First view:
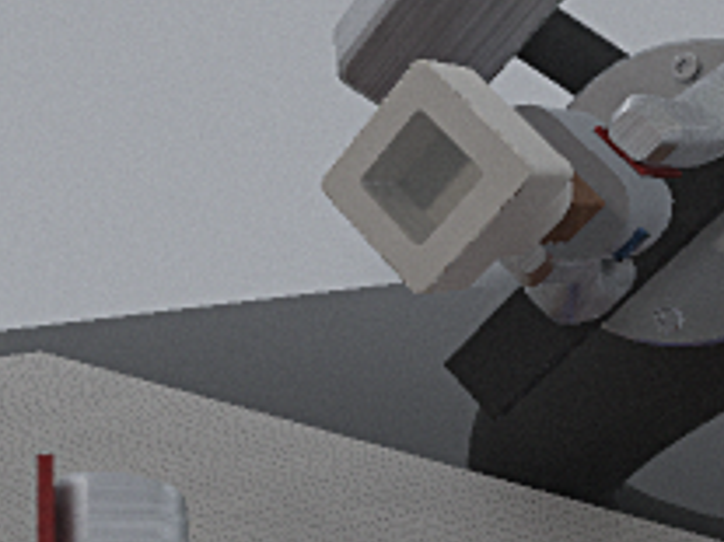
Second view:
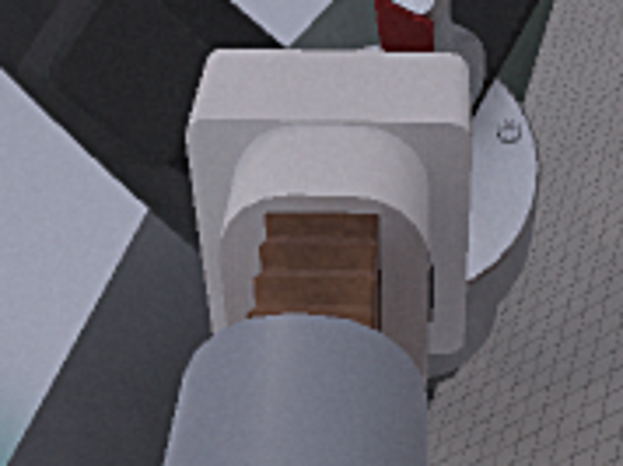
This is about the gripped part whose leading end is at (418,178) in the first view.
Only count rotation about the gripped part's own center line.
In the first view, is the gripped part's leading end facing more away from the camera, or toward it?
Toward
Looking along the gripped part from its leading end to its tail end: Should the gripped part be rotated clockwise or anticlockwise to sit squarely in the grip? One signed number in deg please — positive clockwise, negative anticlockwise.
0
